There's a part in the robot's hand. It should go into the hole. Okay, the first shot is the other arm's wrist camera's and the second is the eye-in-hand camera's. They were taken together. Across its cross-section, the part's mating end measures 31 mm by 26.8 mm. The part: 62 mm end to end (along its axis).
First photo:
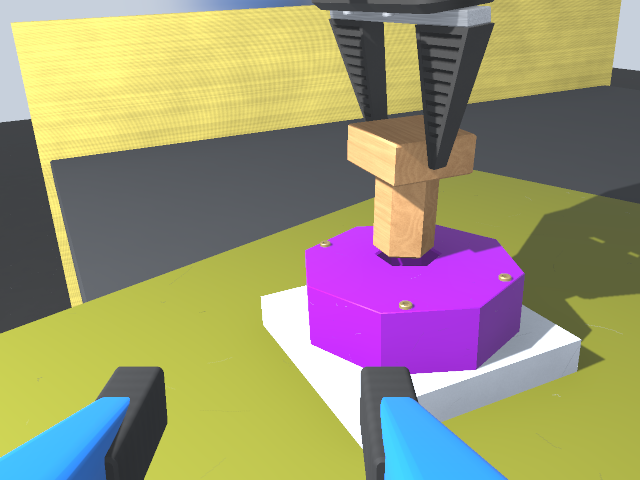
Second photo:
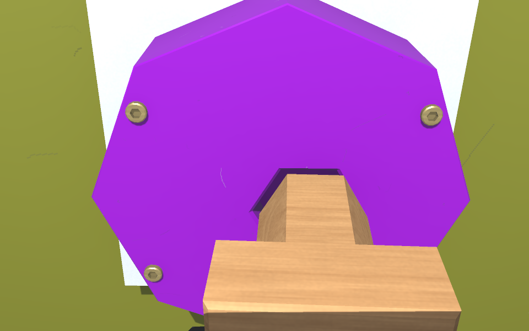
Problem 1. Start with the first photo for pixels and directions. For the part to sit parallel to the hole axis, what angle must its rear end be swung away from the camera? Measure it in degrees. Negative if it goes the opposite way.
2

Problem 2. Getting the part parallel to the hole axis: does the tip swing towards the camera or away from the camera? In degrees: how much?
towards, 2 deg

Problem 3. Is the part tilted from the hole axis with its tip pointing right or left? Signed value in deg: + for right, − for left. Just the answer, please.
-3

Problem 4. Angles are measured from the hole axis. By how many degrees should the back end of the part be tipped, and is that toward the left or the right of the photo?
3°, toward the left.

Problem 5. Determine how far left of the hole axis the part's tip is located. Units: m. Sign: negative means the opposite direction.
0.003

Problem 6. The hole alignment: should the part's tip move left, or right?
right
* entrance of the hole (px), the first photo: [408, 253]
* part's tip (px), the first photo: [403, 247]
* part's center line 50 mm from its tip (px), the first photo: [408, 153]
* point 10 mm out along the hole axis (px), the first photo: [408, 235]
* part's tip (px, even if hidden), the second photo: [313, 213]
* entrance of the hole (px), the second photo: [306, 213]
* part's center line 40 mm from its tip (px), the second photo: [318, 312]
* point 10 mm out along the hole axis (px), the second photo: [309, 232]
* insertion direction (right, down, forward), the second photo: [0.00, -0.46, 0.89]
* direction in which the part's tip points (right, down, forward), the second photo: [0.05, -0.47, 0.88]
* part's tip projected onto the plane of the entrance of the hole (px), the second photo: [312, 206]
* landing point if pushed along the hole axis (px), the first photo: [403, 253]
